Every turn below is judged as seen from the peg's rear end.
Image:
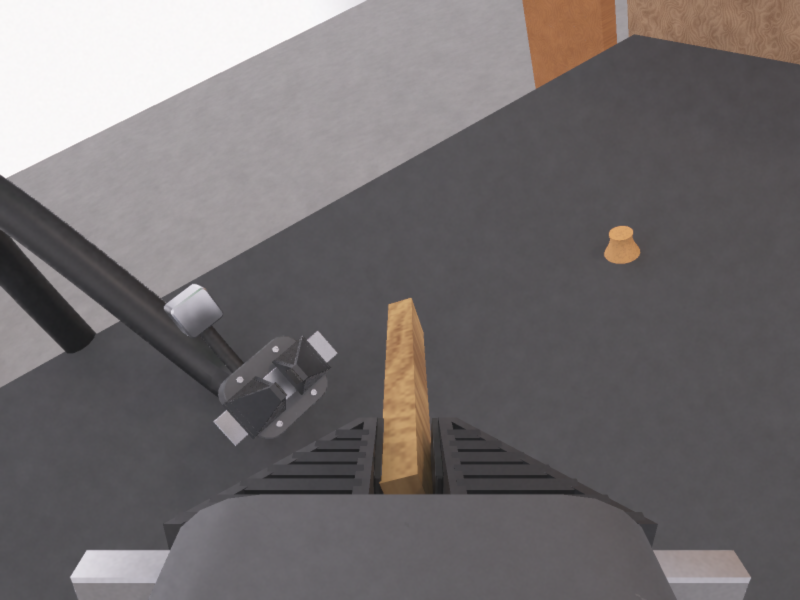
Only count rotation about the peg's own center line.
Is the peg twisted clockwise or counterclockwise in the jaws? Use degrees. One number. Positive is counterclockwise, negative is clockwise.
18
